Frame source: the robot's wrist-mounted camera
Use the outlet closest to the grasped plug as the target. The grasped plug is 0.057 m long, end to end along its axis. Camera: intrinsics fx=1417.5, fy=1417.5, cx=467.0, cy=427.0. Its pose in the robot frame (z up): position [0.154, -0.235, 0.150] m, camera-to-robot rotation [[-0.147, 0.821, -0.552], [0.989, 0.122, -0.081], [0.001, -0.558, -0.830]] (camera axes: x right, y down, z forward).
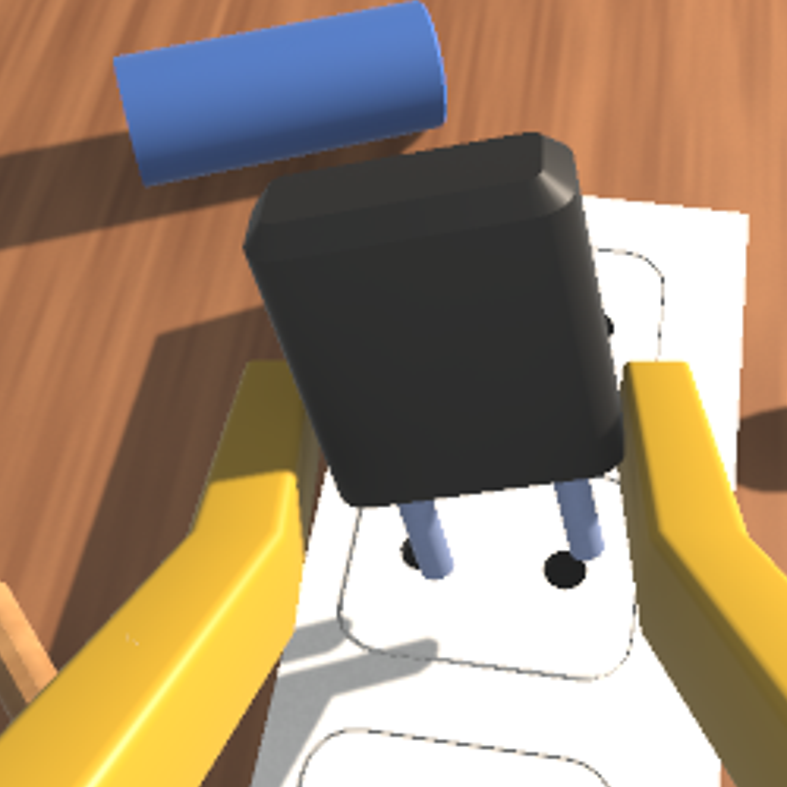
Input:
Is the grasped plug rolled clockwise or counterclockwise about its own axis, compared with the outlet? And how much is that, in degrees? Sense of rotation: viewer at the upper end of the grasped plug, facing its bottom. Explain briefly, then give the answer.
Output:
Across its bottom, its midline runs from [422, 571] to [604, 548]
Matched to the outlet, that would run from [423, 561] to [604, 558]
So it's rolled about 8° counterclockwise
So: 8 degrees counterclockwise

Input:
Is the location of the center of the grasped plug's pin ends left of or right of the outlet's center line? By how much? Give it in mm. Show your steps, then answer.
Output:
Bottom at [512, 560], outlet at [493, 560]
Gap along the axis ≈ 8.6 mm
Pushed straight in, it lands at [510, 592]
Its miss has a component of 18.8 px right
Scale that way ≈ 7.64 px/mm
Offset = 18.8 / 7.64 = 2.5 mm
So: 2.5 mm right

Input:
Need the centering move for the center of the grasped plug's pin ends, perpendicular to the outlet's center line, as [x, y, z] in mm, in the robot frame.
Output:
[-4.3, -2.9, 0.0]

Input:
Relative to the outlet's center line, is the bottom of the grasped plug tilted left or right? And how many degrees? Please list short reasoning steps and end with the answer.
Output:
Bottom at [512, 560]
50 mm back along its center line: [417, 233]
If it were straight, that would be at [526, 309]
The difference has a component of 114.9 px left
At about 10.12 px/mm, that's 114.9 / 10.12 = 11.4 mm
Its upper end leans asin(11.4 / 50) = 13° that way, so its bottom points right
So: 13 degrees right

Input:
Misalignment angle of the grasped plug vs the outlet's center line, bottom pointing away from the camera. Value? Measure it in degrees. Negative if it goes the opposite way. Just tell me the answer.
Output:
-14

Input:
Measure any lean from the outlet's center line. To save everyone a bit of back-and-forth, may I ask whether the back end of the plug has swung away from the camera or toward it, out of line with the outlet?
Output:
Away

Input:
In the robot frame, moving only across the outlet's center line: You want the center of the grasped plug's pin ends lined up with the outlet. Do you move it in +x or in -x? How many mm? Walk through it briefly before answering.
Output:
Move right ≈ -2.5 mm, along [-0.09, 1.00, 0.00]
Move away from the camera ≈ 4.5 mm, along [-1.00, -0.09, 0.00]
x: -2.5 × -0.09 + 4.5 × -1.0 = -4.3 mm
So: 4.3 mm -x

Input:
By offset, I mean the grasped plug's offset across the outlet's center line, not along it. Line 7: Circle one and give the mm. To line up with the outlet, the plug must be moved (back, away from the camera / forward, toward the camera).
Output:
Back, away from the camera, 4.5 mm

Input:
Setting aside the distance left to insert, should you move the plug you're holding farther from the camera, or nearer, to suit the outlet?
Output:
Farther
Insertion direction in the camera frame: [0.00, 0.56, 0.83]
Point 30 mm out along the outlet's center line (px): [497, 434]
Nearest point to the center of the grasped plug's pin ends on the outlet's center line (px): [494, 527]
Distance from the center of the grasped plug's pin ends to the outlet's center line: 5.2 mm
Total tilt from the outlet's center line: 19 degrees
